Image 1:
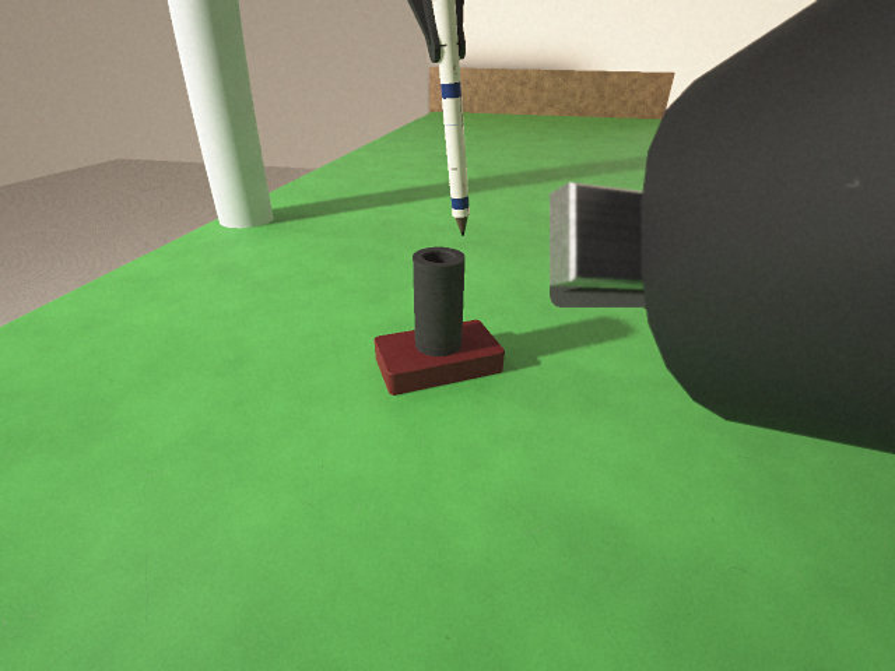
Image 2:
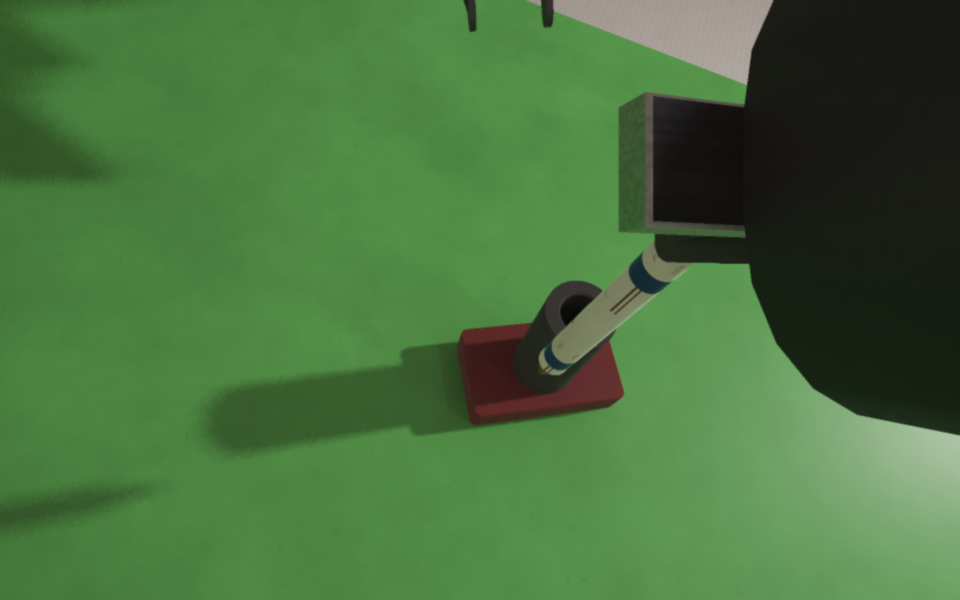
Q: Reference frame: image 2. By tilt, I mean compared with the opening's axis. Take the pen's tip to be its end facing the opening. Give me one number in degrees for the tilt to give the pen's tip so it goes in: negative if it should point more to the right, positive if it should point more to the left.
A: -7°
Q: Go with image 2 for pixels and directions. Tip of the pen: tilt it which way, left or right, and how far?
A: 7° to the right
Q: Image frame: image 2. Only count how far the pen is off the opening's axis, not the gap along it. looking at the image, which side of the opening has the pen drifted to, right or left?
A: left
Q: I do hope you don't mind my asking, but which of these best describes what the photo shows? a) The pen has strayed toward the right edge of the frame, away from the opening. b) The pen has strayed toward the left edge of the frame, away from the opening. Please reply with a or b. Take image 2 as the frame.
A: b
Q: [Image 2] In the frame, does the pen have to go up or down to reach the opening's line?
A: It has to go up in the frame.
